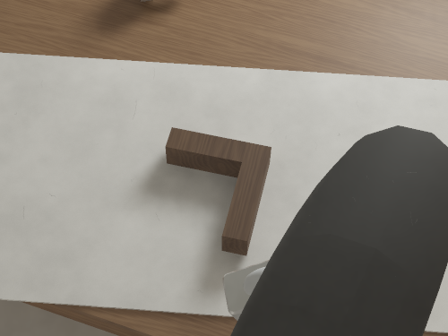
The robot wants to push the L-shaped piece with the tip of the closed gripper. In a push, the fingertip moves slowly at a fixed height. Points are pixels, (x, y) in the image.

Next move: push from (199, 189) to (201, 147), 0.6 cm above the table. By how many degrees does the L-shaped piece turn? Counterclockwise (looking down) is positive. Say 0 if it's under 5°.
-26
